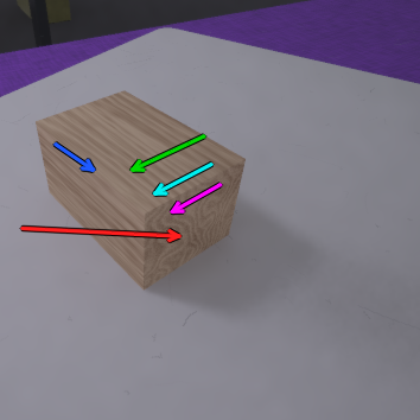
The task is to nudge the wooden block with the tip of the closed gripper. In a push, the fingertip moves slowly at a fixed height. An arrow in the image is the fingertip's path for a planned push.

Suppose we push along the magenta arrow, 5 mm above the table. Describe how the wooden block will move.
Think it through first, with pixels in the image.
The push goes from (220, 184) to (172, 211).
In the image, it goes mostly left.
The center of mass is at (132, 178). Projected to the push's height, it's at (133, 205).
The push's line passes below the center of mass.
Pushing left, below the center of mass, turns it clockwise.
Answer: It slides, and turns clockwise by about 25° (seen from above).
